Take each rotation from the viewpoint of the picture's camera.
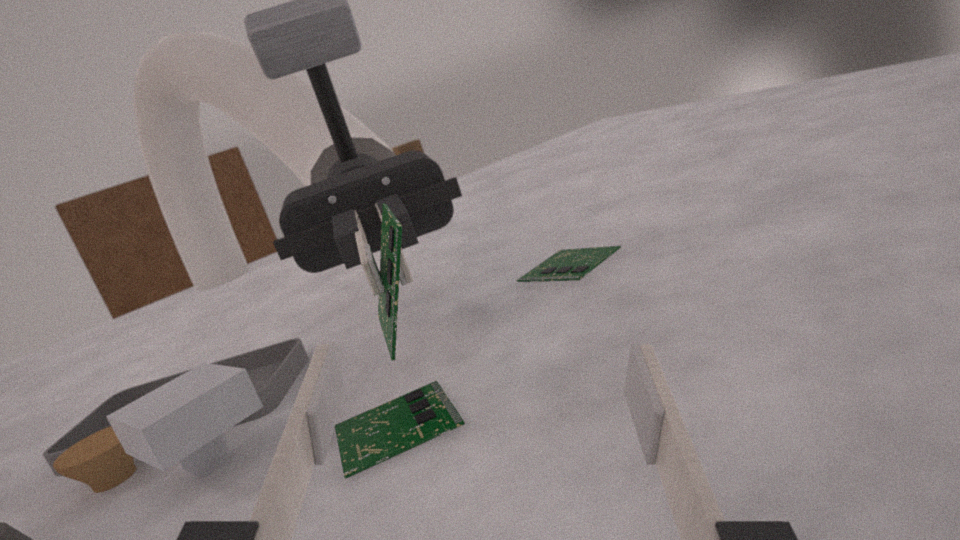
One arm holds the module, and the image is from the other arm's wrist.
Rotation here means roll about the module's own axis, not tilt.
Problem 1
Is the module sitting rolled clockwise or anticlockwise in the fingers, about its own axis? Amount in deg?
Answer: 22° clockwise
